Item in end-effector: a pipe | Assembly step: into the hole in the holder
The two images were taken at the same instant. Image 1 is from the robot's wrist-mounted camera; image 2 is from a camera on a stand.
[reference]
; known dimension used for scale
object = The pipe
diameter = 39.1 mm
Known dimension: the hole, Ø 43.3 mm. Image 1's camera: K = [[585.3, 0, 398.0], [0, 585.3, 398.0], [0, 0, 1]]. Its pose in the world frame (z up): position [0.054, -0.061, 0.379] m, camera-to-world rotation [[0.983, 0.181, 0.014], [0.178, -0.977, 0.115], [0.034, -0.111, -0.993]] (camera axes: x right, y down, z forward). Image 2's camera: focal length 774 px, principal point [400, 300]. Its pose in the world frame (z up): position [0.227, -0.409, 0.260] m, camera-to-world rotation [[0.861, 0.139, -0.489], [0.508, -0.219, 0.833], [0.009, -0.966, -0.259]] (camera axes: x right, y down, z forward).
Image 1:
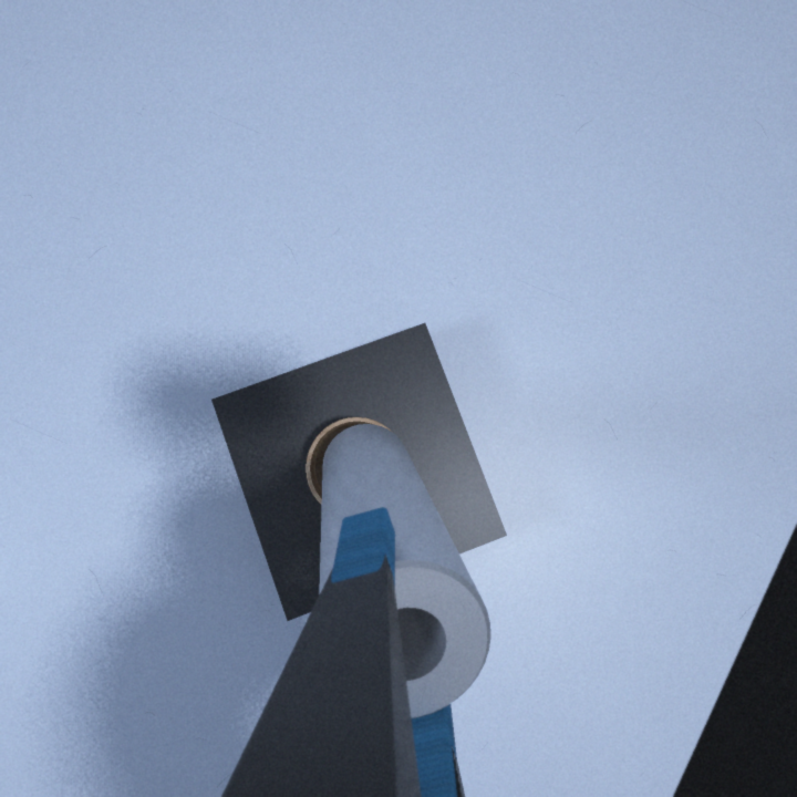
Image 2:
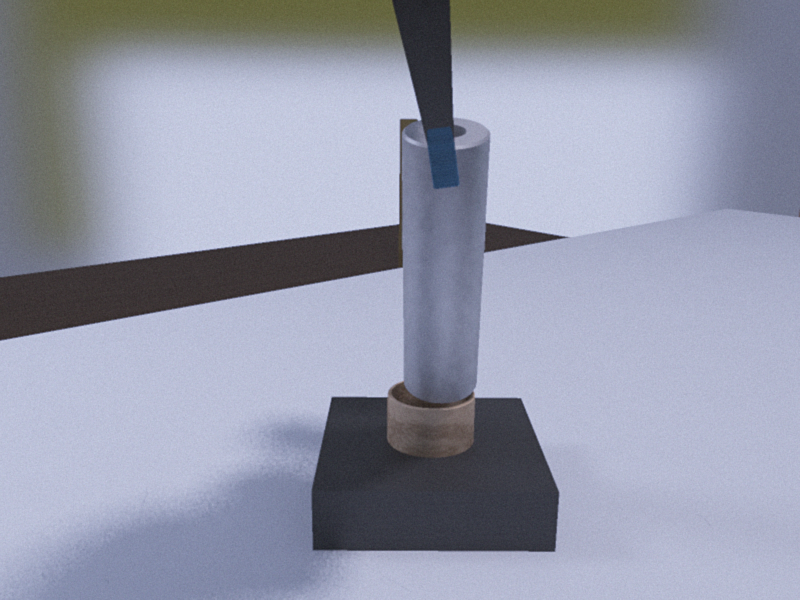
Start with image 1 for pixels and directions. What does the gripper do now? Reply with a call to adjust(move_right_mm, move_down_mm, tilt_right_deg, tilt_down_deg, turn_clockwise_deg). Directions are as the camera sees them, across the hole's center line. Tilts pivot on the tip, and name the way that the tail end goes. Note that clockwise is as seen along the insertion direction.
adjust(-4.6, 0.7, -5, -16, 0)
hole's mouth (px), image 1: [356, 467]
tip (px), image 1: [366, 466]
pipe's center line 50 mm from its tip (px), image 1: [375, 504]
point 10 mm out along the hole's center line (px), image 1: [355, 467]
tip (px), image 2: [440, 379]
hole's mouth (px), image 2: [431, 392]
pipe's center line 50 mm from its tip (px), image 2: [442, 300]
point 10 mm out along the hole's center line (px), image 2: [431, 375]
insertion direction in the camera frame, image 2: [-0.01, 0.97, 0.26]
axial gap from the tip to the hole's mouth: 0.0077 m
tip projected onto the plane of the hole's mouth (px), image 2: [439, 393]
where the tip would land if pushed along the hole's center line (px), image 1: [366, 465]
